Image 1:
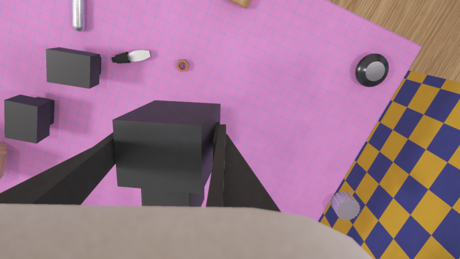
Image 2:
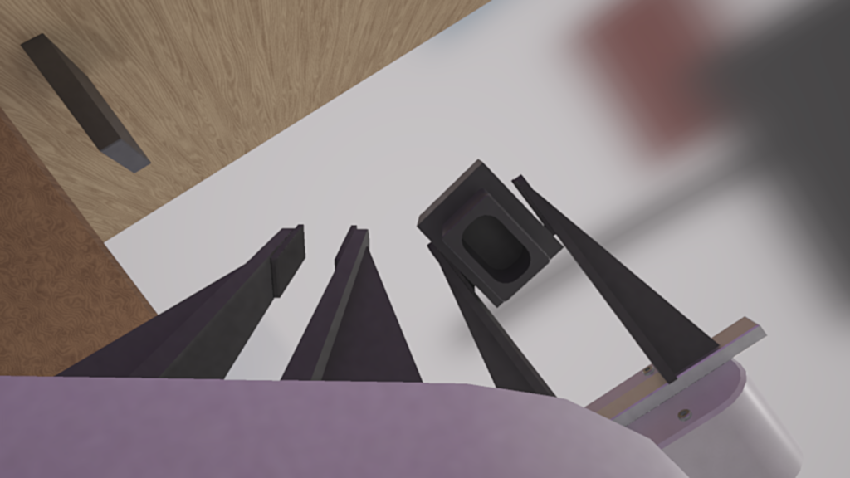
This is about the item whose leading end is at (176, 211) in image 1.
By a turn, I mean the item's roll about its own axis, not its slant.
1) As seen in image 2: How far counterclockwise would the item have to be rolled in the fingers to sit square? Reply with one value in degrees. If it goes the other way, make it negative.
-7
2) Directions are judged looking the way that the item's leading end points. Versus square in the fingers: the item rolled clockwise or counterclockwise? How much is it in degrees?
7 degrees clockwise
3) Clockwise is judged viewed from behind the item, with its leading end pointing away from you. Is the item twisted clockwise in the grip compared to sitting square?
Yes
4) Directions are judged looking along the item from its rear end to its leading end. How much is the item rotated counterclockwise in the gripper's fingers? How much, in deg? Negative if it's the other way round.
-7
